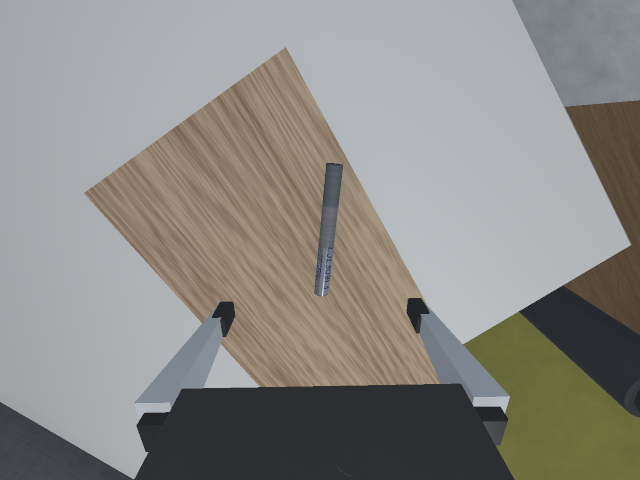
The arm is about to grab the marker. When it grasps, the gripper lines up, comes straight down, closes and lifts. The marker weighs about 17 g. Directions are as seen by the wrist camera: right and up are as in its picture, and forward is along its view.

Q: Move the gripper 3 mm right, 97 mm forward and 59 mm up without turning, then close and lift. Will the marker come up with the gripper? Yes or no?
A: No

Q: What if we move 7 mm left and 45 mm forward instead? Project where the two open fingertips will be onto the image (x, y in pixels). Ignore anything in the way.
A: (243, 295) and (381, 292)

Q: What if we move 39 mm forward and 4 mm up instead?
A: (249, 292) and (391, 289)

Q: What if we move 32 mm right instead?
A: (285, 308) and (457, 305)

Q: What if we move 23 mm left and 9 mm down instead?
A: (198, 322) and (370, 319)

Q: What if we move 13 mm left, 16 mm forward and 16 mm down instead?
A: (222, 326) and (380, 323)

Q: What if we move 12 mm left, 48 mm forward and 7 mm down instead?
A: (237, 302) and (373, 300)

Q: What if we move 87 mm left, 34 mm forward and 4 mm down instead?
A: (132, 303) and (277, 300)
